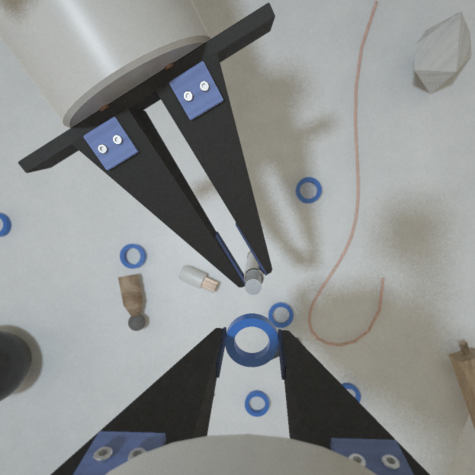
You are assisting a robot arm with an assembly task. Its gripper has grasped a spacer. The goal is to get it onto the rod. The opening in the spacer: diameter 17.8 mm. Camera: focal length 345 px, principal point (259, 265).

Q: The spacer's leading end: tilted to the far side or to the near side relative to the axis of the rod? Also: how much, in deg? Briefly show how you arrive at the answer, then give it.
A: Leading end at (252, 337)
10 mm back along its center line: (251, 346)
If it were straight, that would be at (251, 346)
The difference has a component of 0.1 px to the far side
At about 1.88 px/mm, that's 0.1 / 1.88 = 0.1 mm
Its tail end leans asin(0.1 / 10) = 1° that way, so its leading end points to the near side
Final answer: 1 degree to the near side
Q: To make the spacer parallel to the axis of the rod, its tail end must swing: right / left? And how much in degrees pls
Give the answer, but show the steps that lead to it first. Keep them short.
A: Leading end at (252, 337)
10 mm back along its center line: (251, 346)
If it were straight, that would be at (251, 346)
The difference has a component of 0.2 px right
At about 2.06 px/mm, that's 0.2 / 2.06 = 0.1 mm
Its tail end leans asin(0.1 / 10) = 1° that way, so its leading end points left
Final answer: 1 degree left
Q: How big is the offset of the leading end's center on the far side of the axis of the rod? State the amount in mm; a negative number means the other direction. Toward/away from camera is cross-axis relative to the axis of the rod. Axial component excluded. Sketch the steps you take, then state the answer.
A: Leading end at (252, 337), rod at (253, 287)
Gap along the axis ≈ 3.8 mm
Pushed straight on, it lands at (252, 334)
Its miss has a component of 47.0 px to the far side
Scale that way ≈ 1.82 px/mm
Offset = 47.0 / 1.82 = 25.8 mm
Final answer: +25.8
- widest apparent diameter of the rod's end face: 17 px
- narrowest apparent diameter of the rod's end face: 16 px
